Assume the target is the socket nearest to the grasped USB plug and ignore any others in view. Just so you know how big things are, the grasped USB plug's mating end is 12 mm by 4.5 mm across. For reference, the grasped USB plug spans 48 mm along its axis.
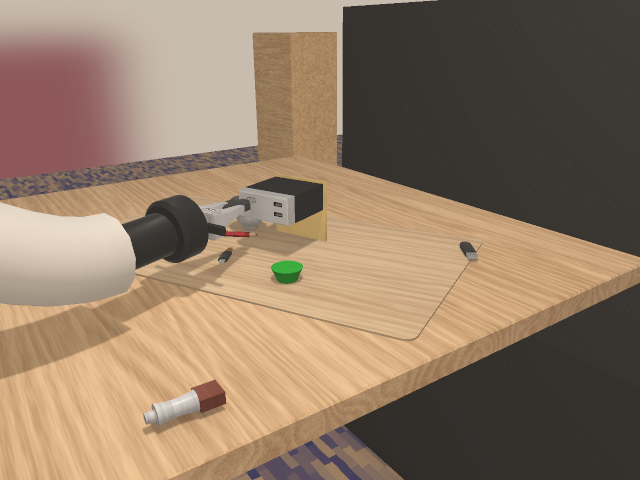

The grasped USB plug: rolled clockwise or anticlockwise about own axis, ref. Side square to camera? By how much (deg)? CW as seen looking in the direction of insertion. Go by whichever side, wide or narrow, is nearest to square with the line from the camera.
Can't tell exactly from this view: probably between 51° clockwise and 17° clockwise. A closer look or another angle would help.
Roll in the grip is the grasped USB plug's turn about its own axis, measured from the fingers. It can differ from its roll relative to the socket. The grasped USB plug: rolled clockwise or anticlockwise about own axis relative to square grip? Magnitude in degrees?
Can't tell exactly from this view: somewhere between 8° clockwise and 25° anticlockwise. I'd look again from closer, or from another side.
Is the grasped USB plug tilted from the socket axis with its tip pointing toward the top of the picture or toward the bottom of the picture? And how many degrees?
0°
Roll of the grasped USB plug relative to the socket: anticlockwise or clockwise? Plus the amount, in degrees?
Hard to tell from this view: probably between 23° clockwise and 10° anticlockwise. A closer look or another angle would help.
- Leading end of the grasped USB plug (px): [251, 199]
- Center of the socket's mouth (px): [251, 199]
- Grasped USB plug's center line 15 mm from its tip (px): [243, 202]
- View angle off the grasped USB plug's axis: 43°
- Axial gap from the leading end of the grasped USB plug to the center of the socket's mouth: 0 mm
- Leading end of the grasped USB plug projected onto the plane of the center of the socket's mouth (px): [251, 199]
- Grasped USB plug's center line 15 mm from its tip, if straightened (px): [243, 202]
